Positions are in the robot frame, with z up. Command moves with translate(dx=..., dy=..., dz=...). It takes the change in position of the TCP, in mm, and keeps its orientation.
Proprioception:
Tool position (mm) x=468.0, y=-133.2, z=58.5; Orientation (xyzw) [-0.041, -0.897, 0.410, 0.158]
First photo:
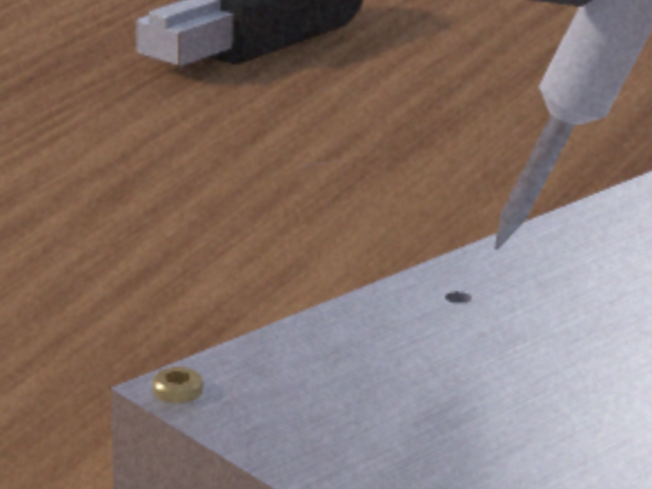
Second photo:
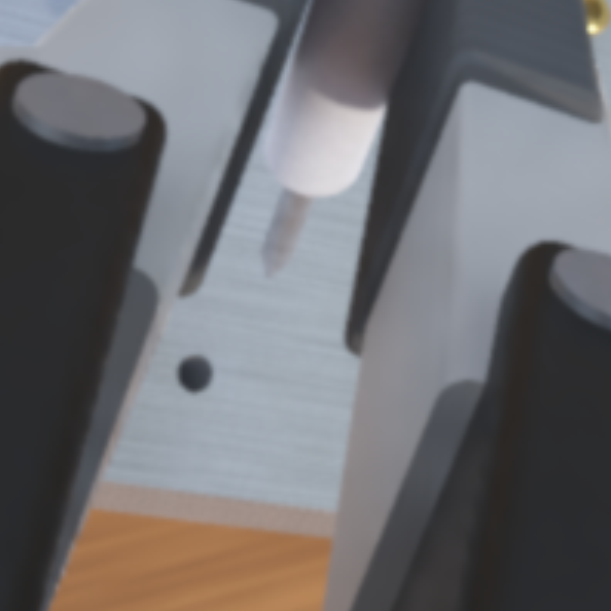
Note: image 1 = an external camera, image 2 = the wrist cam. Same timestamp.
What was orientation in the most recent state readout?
[-0.041, -0.897, 0.410, 0.158]

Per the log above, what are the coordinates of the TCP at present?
x=468.0, y=-133.2, z=58.5

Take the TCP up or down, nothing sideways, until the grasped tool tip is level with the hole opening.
translate(dx=0.0, dy=0.0, dz=-9.6)

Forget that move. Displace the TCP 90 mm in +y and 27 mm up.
translate(dx=0.0, dy=90.0, dz=27.0)
